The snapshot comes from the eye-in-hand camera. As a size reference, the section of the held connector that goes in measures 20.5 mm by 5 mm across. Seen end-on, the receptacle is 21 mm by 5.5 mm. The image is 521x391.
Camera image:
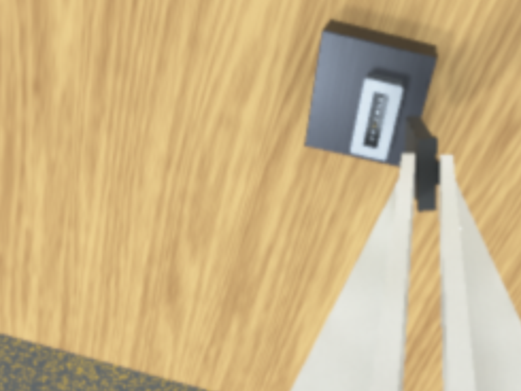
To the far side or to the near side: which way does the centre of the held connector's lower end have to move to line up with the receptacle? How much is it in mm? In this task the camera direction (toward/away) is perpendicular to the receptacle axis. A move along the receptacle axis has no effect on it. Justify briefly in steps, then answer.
Leading end at (412, 146), receptacle at (375, 121)
Gap along the axis ≈ 12.6 mm
Pushed straight in, it lands at (414, 130)
Its miss has a component of 2.7 px to the far side
Scale that way ≈ 2.64 px/mm
Offset = 2.7 / 2.64 = 1.0 mm
Answer: 1.0 mm to the near side
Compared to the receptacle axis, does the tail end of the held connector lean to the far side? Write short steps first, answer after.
Leading end at (412, 146)
20 mm back along its center line: (423, 168)
If it were straight, that would be at (410, 176)
The difference has a component of 9.1 px to the near side
At about 3.02 px/mm, that's 9.1 / 3.02 = 3.0 mm
Its tail end leans asin(3.0 / 20) = 9° that way, so its leading end points to the far side
Answer: no
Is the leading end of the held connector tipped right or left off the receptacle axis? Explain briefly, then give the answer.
Leading end at (412, 146)
20 mm back along its center line: (423, 168)
If it were straight, that would be at (410, 176)
The difference has a component of 11.9 px right
At about 3.45 px/mm, that's 11.9 / 3.45 = 3.4 mm
Its tail end leans asin(3.4 / 20) = 10° that way, so its leading end points left
Answer: left
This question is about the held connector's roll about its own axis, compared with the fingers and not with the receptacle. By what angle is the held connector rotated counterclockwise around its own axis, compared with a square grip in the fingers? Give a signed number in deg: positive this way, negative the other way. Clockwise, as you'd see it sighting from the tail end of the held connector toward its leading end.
1
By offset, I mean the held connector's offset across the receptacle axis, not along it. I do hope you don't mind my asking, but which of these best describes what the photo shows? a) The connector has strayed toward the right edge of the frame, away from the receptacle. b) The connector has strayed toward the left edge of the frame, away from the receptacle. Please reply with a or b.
a
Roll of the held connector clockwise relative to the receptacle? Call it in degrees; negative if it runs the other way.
-13
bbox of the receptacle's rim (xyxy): [362, 91, 389, 149]
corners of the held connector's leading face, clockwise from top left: (404, 116), (420, 115), (420, 174), (405, 175)
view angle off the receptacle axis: 24°
